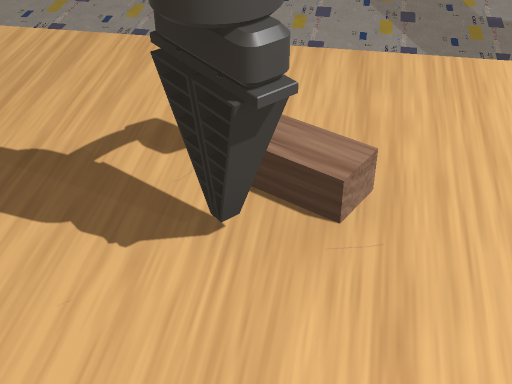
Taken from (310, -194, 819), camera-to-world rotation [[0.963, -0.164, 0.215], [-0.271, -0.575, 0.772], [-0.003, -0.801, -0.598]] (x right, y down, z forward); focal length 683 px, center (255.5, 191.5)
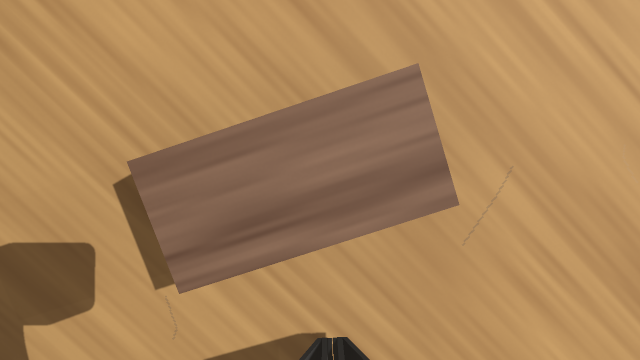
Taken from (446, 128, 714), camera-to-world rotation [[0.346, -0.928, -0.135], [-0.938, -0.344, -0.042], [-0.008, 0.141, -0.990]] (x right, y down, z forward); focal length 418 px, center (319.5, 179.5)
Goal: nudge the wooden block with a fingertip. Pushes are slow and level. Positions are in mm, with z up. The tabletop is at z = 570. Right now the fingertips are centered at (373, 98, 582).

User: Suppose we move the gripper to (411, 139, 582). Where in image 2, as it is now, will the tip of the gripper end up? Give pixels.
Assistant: (255, 212)

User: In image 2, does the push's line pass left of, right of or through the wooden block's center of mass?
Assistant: Left of it

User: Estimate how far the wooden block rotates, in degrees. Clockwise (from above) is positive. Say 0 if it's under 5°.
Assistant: 24
